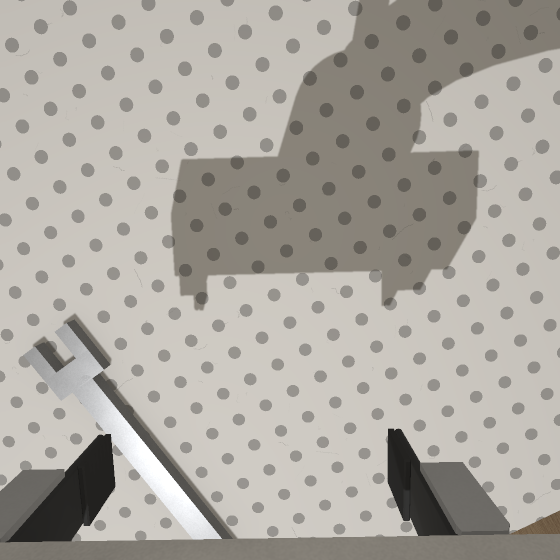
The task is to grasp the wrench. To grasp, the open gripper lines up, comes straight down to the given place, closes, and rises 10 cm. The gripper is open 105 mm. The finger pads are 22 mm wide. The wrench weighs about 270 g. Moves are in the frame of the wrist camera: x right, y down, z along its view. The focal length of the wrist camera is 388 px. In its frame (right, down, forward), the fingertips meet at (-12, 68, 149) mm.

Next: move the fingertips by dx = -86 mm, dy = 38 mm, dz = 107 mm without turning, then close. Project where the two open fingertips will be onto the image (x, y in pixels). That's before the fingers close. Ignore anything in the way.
(54, 441) and (212, 438)

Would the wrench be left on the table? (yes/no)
no

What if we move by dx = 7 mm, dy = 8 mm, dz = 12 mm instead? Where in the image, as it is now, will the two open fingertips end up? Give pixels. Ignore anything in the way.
(143, 466) and (396, 461)

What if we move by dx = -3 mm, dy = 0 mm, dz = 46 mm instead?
(146, 417) and (355, 413)

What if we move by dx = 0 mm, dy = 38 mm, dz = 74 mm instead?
(169, 466) and (351, 463)

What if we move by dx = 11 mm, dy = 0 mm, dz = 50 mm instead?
(177, 414) and (382, 410)
